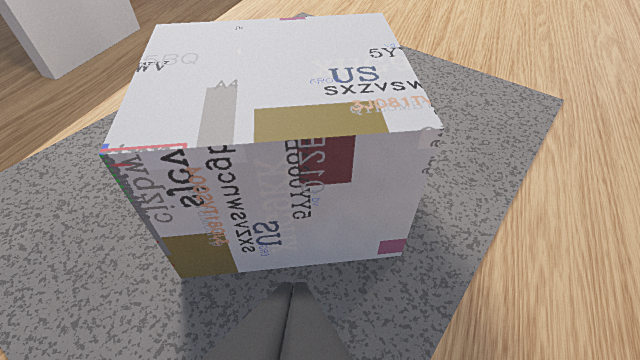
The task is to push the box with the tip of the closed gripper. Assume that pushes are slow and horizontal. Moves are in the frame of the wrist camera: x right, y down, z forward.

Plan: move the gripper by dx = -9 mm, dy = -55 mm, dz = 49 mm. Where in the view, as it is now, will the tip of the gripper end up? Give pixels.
[283, 158]

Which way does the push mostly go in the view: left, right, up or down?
up

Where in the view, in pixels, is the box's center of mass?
[282, 143]

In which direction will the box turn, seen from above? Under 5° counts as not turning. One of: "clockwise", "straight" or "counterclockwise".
straight
